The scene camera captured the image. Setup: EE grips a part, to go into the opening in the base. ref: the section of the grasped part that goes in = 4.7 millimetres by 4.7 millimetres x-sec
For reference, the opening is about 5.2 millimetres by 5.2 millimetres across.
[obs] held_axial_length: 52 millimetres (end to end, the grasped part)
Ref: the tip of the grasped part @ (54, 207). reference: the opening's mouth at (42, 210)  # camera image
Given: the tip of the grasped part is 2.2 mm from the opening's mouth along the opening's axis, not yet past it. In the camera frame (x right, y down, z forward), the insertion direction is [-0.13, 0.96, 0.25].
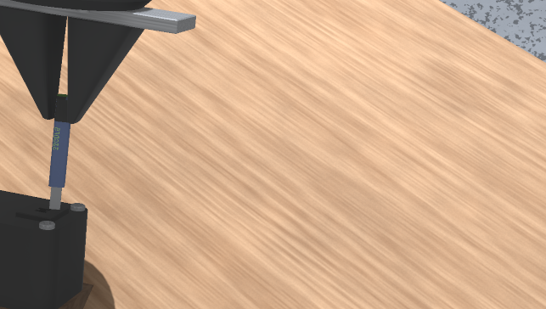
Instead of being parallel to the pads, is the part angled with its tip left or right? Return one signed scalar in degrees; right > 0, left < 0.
-2.3
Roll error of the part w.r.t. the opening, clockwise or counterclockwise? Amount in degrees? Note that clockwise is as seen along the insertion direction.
Hard to tell from this view: probably between 1.0 degrees counterclockwise and 45.0 degrees counterclockwise. A closer look or another angle would help.
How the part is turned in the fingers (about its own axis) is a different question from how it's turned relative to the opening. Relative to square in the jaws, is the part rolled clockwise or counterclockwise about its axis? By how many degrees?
Unclear from this view: somewhere between 15.0 degrees counterclockwise and 59.0 degrees counterclockwise. A closer look or another angle would help.
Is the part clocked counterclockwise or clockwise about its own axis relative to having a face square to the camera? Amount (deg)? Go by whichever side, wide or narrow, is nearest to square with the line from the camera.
Unclear from this view: somewhere between 33.0 degrees clockwise and 12.0 degrees counterclockwise. A closer look or another angle would help.
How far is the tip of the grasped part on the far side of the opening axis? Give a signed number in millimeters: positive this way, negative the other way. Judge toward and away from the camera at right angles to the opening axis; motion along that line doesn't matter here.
-2.3
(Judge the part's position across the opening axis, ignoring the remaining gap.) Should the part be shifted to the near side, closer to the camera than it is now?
No
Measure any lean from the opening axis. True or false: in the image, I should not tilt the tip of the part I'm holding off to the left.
True
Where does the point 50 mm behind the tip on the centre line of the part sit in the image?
(64, 102)
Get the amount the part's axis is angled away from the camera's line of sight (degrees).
69.6 degrees
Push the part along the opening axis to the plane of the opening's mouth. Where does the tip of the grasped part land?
(54, 212)
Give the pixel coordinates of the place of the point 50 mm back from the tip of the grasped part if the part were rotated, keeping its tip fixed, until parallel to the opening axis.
(61, 101)
